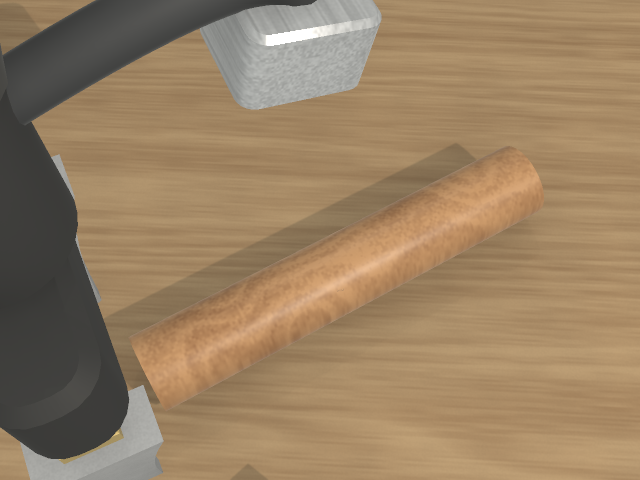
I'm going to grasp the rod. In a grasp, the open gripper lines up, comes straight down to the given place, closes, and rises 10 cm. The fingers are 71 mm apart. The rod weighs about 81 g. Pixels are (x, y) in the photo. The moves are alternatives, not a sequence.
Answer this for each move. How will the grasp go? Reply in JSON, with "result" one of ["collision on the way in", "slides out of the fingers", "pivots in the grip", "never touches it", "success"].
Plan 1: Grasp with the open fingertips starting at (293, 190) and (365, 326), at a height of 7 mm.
{"result": "success"}
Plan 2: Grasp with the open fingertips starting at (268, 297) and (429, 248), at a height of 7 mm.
{"result": "collision on the way in"}
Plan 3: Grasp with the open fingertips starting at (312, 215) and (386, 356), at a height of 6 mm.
{"result": "success"}
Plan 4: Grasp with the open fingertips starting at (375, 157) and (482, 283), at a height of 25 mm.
{"result": "slides out of the fingers"}
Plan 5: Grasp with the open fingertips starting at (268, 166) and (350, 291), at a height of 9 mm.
{"result": "collision on the way in"}
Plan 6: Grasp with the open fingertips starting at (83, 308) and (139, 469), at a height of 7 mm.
{"result": "never touches it"}
